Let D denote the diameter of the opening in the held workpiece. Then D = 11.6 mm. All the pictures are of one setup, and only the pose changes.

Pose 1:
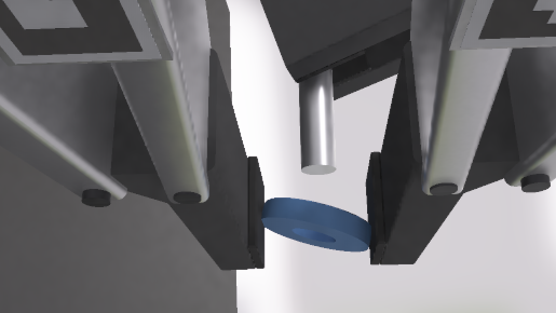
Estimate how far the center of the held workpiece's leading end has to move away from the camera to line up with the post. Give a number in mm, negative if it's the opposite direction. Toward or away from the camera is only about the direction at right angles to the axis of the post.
-0.3
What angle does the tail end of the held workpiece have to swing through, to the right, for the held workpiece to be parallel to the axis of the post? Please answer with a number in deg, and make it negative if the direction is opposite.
16
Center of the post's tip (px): (318, 170)
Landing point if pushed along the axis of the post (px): (317, 170)
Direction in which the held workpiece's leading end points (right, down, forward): [0.24, -0.95, 0.20]

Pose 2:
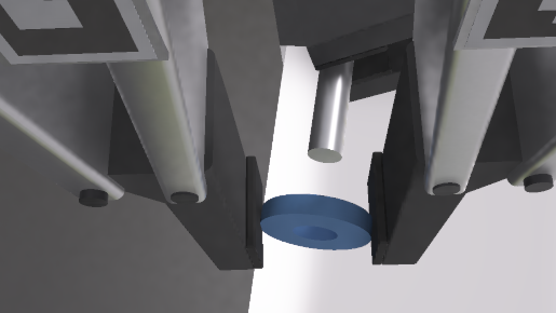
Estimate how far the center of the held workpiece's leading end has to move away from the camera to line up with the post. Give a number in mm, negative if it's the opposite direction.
-2.4
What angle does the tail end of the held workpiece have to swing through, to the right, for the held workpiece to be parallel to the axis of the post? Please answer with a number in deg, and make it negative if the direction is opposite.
0
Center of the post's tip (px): (324, 155)
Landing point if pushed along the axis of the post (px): (324, 159)
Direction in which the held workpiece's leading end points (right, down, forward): [0.13, -0.94, 0.30]

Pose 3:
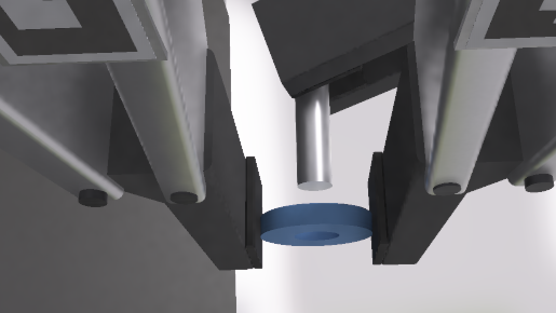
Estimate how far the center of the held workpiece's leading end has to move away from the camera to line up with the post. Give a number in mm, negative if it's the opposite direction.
-0.6
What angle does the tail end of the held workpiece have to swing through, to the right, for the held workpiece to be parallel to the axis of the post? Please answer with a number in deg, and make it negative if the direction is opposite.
0
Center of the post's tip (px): (314, 186)
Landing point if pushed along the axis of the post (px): (315, 186)
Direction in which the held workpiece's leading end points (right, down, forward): [-0.03, -0.98, 0.21]

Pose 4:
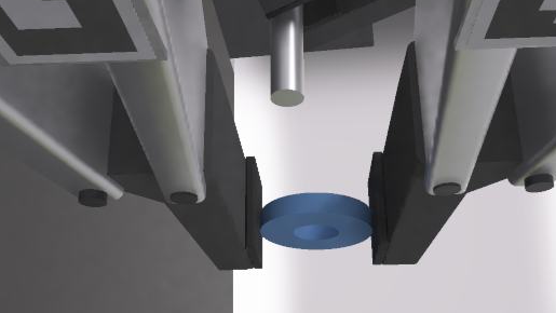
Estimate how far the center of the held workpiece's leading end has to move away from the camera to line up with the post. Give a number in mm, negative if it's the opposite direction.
-3.4
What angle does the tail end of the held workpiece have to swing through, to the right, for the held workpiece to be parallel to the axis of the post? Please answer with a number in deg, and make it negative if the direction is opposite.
1
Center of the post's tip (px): (287, 98)
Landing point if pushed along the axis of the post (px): (313, 104)
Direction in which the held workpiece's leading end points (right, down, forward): [0.00, -0.94, 0.34]
